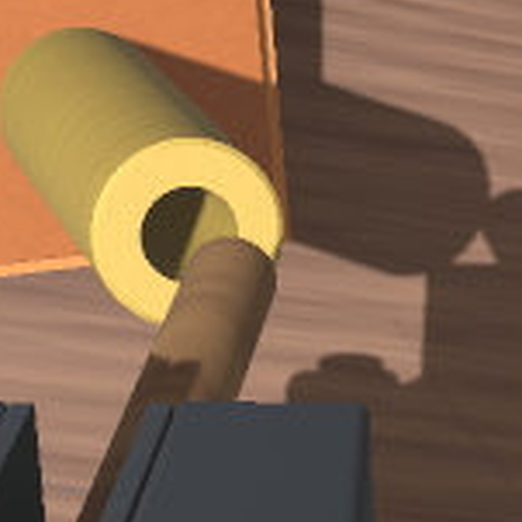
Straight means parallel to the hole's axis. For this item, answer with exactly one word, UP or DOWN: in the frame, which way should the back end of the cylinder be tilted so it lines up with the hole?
UP

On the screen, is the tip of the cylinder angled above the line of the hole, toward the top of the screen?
Yes

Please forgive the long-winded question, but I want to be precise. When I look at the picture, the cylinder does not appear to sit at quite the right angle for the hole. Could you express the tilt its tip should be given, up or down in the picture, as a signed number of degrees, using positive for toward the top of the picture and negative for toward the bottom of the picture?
-5°

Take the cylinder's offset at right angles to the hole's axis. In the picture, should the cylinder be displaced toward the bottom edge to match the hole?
Yes

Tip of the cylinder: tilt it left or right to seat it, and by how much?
Left by 20°

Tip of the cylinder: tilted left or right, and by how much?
Right by 20°
